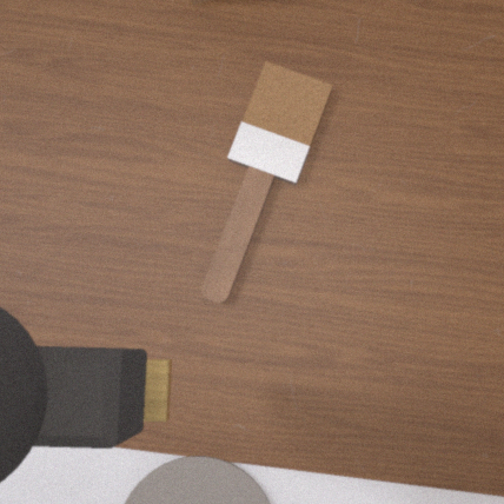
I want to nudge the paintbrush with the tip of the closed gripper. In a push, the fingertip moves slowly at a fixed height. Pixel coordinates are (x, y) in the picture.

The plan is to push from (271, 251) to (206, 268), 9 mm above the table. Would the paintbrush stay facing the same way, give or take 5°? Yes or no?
No
